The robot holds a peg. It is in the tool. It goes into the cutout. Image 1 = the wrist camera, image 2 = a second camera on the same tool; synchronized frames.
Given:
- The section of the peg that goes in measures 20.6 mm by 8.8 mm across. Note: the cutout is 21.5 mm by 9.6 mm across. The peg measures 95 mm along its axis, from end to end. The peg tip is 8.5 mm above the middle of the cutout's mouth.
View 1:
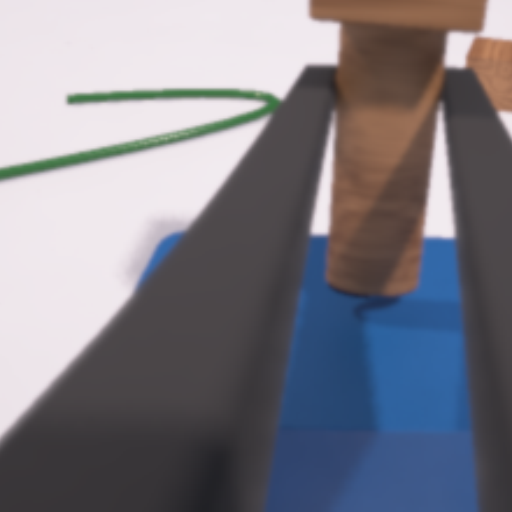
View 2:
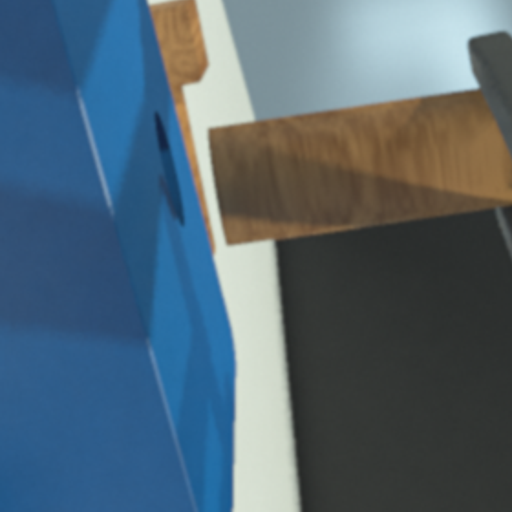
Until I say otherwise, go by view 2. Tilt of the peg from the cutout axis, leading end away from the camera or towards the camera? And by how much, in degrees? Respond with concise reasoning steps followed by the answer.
If it were straight, the peg would be seen about 82° from end-on
It's seen about 83° from end-on
Its back end leans 83 - 82 = 1° away from the camera, so its leading end points towards the camera
So: towards, 1°
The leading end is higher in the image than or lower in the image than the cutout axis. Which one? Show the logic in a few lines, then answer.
Leading end at [218, 187], cutout at [169, 169]
Gap along the axis ≈ 8.5 mm
Pushed straight in, it lands at [165, 198]
Its miss has a component of 27.5 px down in the image
Scale that way ≈ 6.41 px/mm
Offset = 27.5 / 6.41 = 4.3 mm
So: lower
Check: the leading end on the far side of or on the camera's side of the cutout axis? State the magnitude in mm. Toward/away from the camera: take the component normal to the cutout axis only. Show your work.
View 2: leading end at [218, 187], cutout at [169, 169]
View 1: leading end at [372, 280], cutout at [372, 284]
Let g be the gap along the axis, d the offset away from view 2's camera, and s the offset downward in view 2
s ≈ 4.3 mm
In view 2 it looks 7.0 mm out along the axis: 0.98 g + 0.19 d = 7.0
In view 1 it looks -0.2 mm across the axis (right is positive): 0.53 d + 0.85 s = -0.2
Solving: g = 8.6 mm, d = -7.3 mm
So: camera's side, 7.3 mm
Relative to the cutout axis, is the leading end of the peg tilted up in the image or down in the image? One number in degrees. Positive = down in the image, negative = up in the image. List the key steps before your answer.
Leading end at [218, 187]
30 mm back along its center line: [404, 160]
If it were straight, that would be at [402, 149]
The difference has a component of 10.7 px down in the image
At about 6.64 px/mm, that's 10.7 / 6.64 = 1.6 mm
Its back end leans asin(1.6 / 30) = 3° that way, so its leading end points up in the image
So: -3
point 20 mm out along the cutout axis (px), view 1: [373, 215]
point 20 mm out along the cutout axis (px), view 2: [286, 145]
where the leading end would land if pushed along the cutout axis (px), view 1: [371, 310]
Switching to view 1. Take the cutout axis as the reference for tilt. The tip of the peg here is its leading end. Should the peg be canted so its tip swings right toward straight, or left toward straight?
Right
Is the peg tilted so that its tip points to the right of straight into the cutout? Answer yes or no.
no
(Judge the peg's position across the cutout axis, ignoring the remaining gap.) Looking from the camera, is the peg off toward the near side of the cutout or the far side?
Near side
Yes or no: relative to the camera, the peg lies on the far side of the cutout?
No
